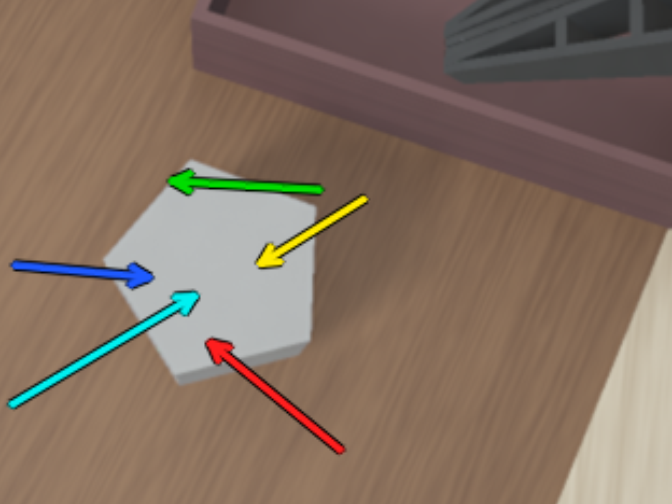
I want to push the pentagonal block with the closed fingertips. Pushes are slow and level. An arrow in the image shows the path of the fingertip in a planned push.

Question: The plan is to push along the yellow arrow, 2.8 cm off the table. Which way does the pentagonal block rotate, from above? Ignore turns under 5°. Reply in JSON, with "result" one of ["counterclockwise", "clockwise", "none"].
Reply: {"result": "none"}
